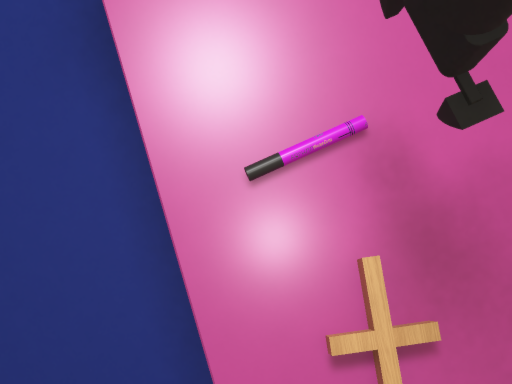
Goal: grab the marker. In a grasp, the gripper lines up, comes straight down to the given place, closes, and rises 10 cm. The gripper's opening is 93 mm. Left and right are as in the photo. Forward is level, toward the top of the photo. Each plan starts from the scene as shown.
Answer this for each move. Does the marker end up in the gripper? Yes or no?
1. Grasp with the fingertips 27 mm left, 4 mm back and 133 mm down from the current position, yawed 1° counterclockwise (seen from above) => No
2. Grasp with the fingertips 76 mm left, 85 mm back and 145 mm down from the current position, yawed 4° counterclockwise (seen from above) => No
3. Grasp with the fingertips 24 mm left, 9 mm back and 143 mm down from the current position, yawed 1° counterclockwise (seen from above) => Yes
